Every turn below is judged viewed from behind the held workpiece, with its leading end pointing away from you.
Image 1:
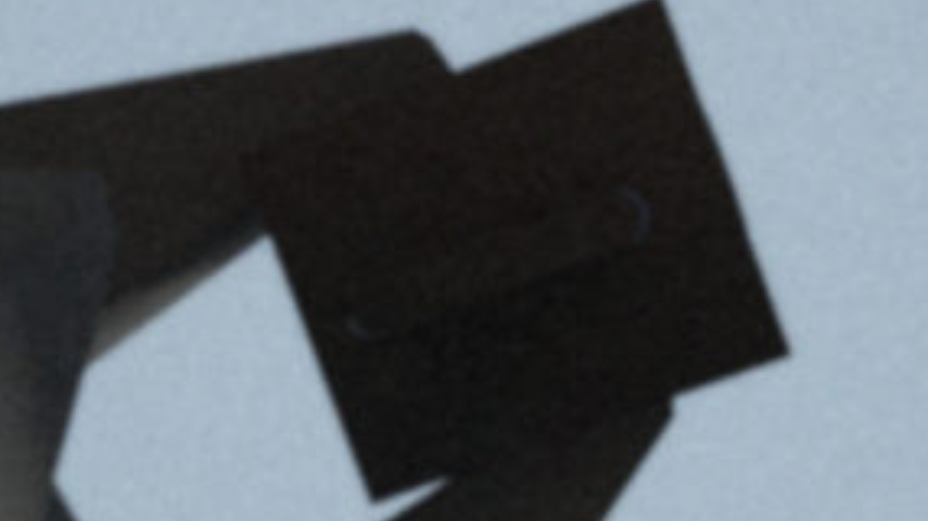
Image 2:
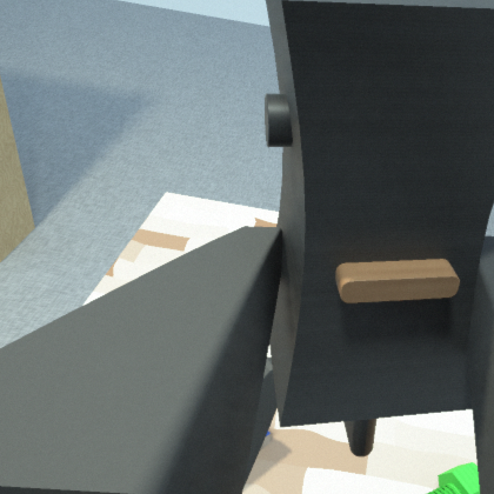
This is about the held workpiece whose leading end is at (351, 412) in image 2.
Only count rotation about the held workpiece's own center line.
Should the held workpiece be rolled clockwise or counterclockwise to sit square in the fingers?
clockwise
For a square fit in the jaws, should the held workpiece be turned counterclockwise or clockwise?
clockwise
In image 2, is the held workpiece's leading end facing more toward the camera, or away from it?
away
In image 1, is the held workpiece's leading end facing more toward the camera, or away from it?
toward
